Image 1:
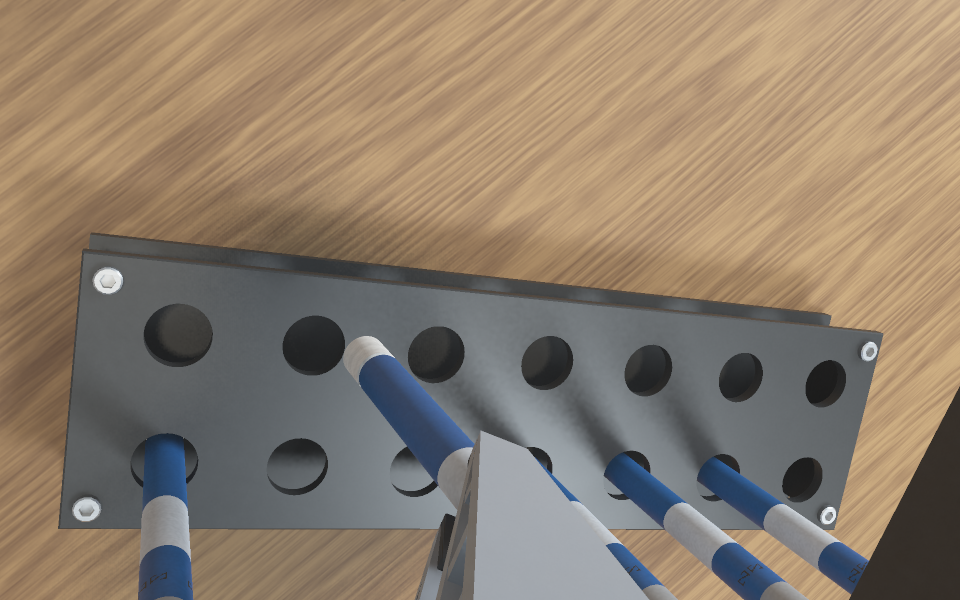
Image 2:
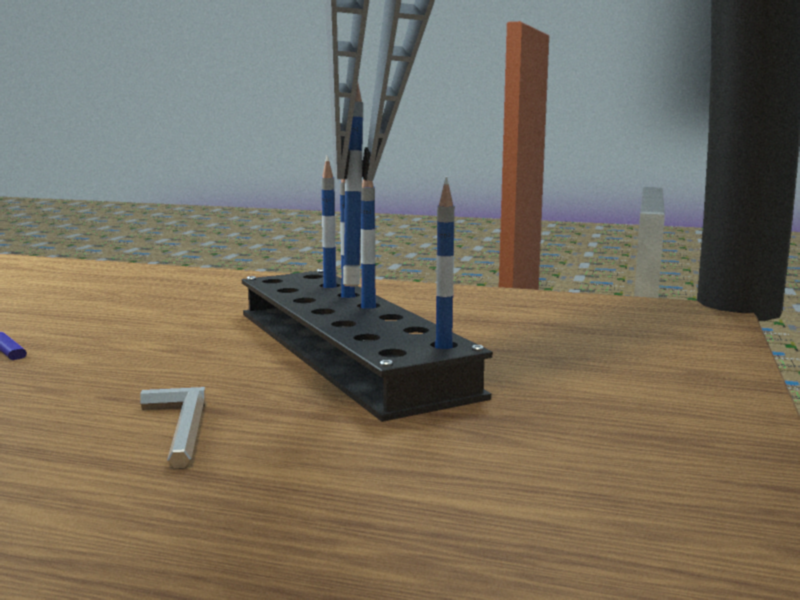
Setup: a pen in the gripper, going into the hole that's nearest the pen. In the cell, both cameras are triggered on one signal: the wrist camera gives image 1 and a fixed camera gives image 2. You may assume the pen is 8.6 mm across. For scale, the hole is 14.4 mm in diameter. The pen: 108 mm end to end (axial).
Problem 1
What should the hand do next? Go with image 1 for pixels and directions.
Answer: Swing the pen's tail end 6.6° left and 6.9° up in the image, pivoting on its leading end. Move the pen 5.6 mm left and 5.5 mm down in the image. Then guide it straight in.
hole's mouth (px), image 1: [314, 345]
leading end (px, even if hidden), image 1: [362, 354]
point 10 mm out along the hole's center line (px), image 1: [321, 357]
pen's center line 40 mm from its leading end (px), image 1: [440, 445]
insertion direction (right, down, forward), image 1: [-0.33, -0.22, 0.92]
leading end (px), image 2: [351, 285]
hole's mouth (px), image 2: [366, 337]
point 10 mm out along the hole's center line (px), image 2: [366, 319]
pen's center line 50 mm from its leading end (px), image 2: [353, 189]
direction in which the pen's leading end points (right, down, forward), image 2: [-0.03, 1.00, 0.08]
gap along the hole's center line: 27.9 mm
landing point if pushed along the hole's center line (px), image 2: [352, 337]
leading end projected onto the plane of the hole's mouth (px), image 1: [337, 320]
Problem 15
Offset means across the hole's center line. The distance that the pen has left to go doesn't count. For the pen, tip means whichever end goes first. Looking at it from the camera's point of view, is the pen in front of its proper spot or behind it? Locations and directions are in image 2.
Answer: behind
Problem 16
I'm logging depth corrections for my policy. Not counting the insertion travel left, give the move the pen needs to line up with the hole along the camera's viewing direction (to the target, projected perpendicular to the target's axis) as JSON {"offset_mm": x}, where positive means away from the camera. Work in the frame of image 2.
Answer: {"offset_mm": -1.4}
